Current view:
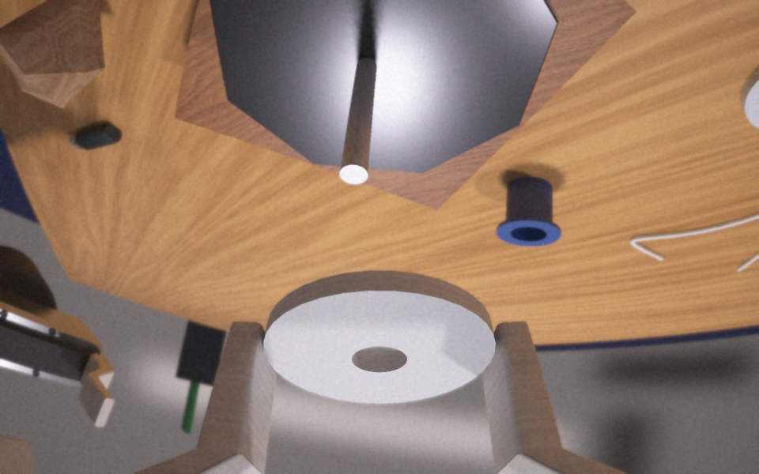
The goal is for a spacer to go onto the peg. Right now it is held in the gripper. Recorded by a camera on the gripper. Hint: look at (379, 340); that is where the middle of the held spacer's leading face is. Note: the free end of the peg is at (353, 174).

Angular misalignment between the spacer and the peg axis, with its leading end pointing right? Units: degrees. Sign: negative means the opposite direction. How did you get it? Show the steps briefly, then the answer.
Leading end at (379, 340)
10 mm back along its center line: (379, 385)
If it were straight, that would be at (377, 388)
The difference has a component of 1.8 px right
At about 5.26 px/mm, that's 1.8 / 5.26 = 0.3 mm
Its back end leans asin(0.3 / 10) = 2° that way, so its leading end points left
So: -2
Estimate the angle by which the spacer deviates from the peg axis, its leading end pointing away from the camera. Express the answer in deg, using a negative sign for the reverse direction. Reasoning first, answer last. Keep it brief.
If it were straight, the spacer would be seen about 69° from end-on
It's seen about 59° from end-on
Its back end leans 69 - 59 = 10° closer to the camera, so its leading end points farther from the camera
So: 10
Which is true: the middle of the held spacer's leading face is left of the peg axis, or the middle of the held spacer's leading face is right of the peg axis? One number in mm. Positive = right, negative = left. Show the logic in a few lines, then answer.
Leading end at (379, 340), peg at (353, 174)
Gap along the axis ≈ 42.4 mm
Pushed straight on, it lands at (387, 181)
Its miss has a component of 33.9 px right
Scale that way ≈ 3.97 px/mm
Offset = 33.9 / 3.97 = 8.5 mm
So: 8.5
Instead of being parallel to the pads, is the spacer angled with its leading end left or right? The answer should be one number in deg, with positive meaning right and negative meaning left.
0
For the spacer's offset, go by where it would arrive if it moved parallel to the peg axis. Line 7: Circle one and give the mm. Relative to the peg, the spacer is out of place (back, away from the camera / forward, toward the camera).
Back, away from the camera, 1.6 mm
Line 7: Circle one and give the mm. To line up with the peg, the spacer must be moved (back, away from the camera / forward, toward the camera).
Forward, toward the camera, 1.6 mm
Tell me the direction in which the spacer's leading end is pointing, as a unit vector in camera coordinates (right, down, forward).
[0.00, -0.72, 0.70]
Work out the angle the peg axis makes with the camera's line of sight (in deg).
48 deg
